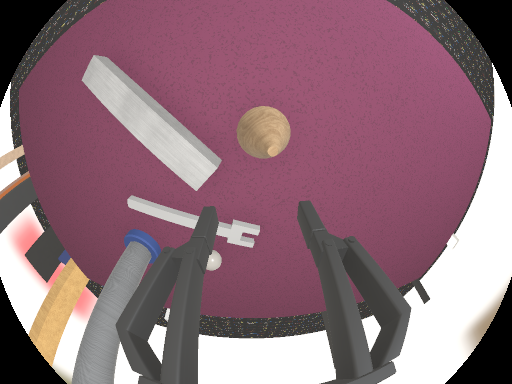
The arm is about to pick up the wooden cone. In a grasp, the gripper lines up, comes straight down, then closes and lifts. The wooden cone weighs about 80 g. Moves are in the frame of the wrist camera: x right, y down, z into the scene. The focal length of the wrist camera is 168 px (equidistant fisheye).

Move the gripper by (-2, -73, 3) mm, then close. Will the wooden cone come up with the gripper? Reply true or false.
false
